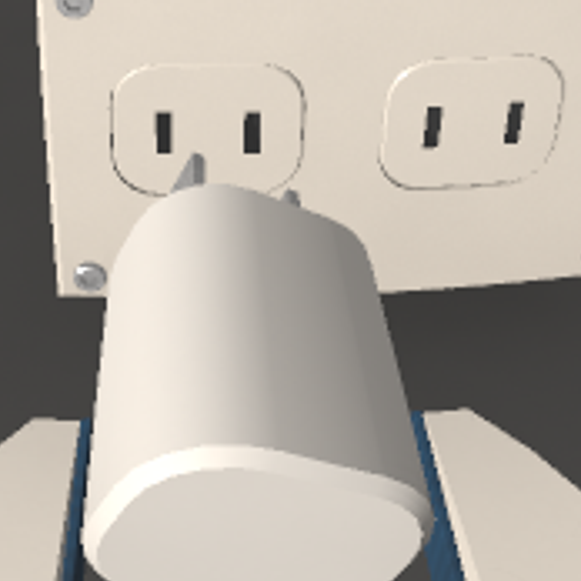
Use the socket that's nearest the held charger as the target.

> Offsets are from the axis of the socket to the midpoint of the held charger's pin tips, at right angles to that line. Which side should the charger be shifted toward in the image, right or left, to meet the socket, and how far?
Left, 3 mm
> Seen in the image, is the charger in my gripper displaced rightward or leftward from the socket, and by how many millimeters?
Rightward, 3 mm
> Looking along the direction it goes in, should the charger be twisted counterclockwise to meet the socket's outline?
Yes.
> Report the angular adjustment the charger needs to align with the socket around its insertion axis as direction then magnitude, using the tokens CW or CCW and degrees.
CCW 25
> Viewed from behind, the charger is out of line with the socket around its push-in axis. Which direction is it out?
Clockwise
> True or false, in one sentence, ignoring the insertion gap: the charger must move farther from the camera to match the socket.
True, it must move farther from the camera.
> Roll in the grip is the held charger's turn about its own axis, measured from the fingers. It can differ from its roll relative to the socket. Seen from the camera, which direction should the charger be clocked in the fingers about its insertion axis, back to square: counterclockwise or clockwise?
counterclockwise
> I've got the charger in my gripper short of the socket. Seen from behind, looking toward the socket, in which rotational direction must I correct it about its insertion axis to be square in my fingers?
Counter-clockwise
